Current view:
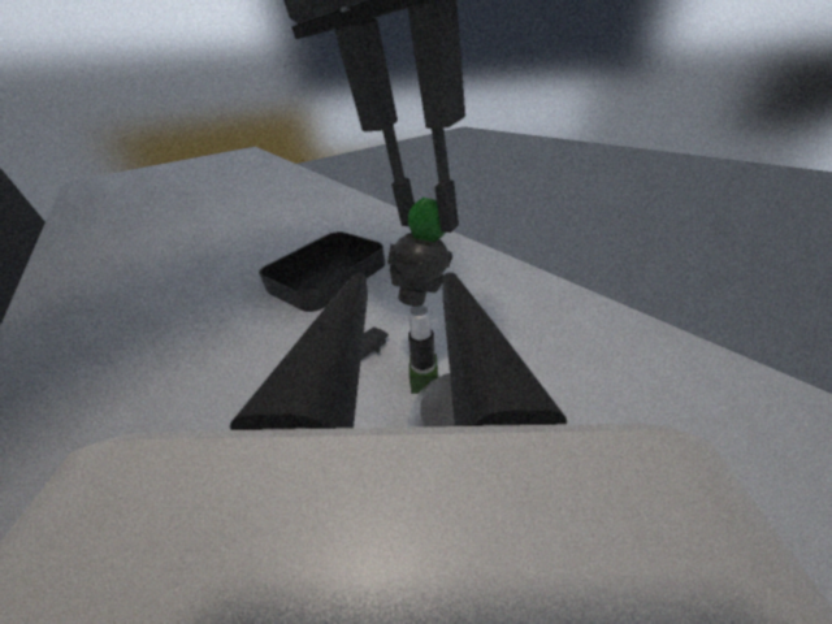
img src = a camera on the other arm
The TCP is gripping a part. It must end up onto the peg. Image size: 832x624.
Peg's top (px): (418, 310)
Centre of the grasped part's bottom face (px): (411, 299)
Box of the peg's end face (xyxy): [410, 305, 427, 316]
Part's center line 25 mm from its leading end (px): (417, 272)
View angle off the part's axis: 62 degrees
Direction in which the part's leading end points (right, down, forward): [-0.21, 0.84, 0.51]
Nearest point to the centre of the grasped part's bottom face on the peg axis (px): (418, 300)
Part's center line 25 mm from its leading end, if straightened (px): (408, 274)
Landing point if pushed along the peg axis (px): (412, 310)
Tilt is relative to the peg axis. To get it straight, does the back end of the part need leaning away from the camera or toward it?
Toward the camera
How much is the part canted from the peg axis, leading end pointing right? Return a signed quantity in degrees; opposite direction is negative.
-16
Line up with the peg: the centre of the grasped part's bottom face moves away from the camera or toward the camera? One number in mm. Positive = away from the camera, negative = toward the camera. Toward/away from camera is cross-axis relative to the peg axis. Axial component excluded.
-1.4
